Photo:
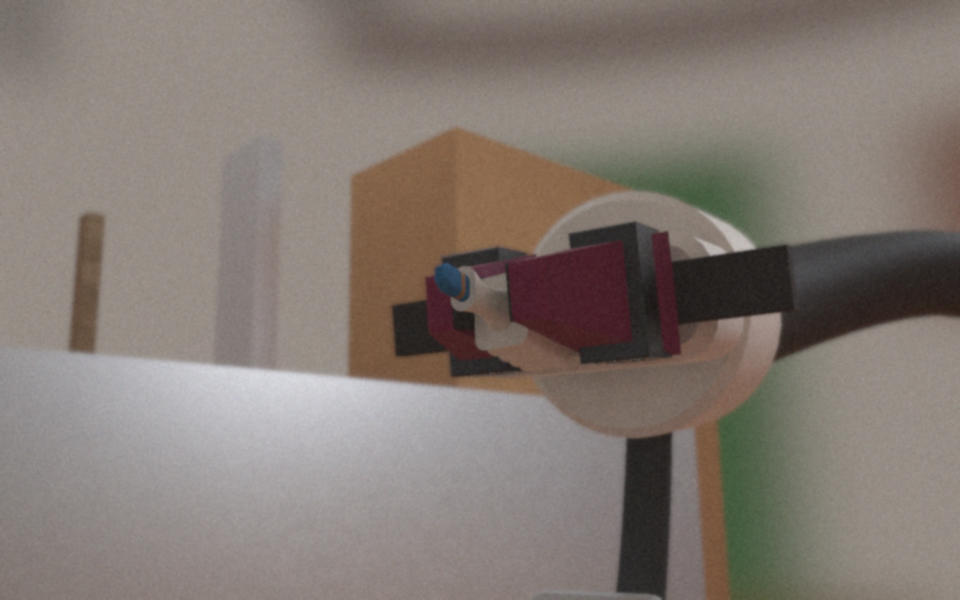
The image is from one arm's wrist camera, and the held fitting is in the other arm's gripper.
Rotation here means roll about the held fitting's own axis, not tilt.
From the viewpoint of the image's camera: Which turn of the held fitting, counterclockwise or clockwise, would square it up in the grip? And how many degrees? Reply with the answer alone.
Clockwise, 4 degrees
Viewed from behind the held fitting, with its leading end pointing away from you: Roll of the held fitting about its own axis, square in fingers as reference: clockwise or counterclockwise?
Clockwise
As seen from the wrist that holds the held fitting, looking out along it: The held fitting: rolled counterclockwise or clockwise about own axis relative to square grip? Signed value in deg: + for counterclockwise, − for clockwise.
-4
